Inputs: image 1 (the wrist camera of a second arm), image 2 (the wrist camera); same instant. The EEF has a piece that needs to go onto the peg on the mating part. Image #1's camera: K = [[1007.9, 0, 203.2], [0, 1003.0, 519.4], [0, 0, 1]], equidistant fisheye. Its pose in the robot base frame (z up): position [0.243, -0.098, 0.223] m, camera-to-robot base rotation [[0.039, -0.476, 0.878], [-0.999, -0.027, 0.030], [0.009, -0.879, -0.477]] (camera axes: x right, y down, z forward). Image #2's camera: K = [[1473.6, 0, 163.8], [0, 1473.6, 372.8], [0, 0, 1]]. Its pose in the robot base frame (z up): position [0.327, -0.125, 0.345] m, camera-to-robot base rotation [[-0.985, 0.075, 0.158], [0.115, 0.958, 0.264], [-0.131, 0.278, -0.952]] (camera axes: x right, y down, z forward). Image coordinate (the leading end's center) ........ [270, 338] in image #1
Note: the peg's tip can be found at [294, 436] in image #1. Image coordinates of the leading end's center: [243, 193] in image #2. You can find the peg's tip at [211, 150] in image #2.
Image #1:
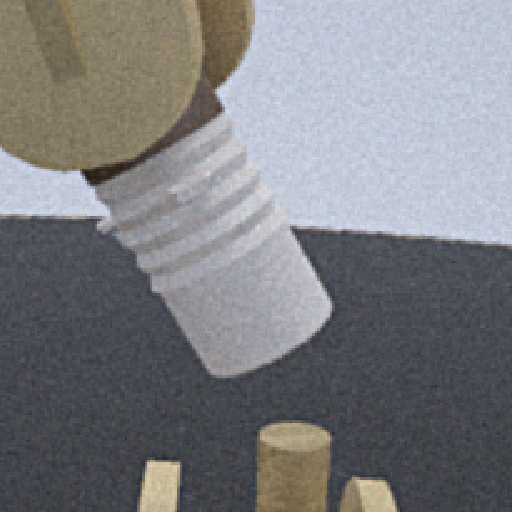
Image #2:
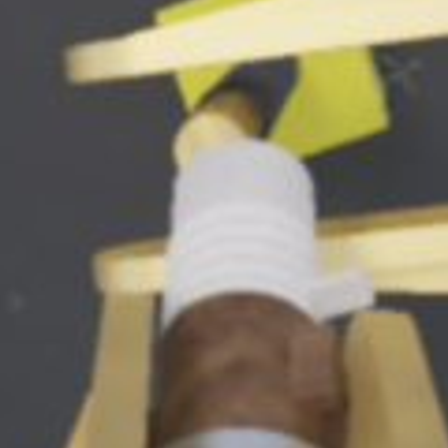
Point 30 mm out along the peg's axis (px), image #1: [306, 169]
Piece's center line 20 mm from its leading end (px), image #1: [171, 172]
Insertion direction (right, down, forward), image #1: [-0.01, 0.88, 0.48]
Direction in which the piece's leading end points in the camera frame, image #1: [0.50, 0.77, 0.41]
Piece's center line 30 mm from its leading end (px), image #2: [241, 403]
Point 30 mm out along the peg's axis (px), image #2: [178, 193]
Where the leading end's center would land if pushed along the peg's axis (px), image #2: [252, 175]
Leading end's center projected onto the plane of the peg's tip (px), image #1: [266, 451]
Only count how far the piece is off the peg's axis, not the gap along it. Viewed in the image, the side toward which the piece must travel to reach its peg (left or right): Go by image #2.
Left
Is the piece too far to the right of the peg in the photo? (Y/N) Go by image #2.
Y
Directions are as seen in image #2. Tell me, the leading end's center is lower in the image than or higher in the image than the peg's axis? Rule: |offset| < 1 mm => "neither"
Lower
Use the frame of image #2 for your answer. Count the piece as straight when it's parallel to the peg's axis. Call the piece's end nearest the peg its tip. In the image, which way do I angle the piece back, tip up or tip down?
Tip down
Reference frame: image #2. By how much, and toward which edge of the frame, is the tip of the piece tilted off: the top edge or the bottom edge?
30° toward the top edge
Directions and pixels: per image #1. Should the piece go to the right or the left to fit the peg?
It should go to the right.
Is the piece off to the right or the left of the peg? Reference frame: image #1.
It's off to the left.
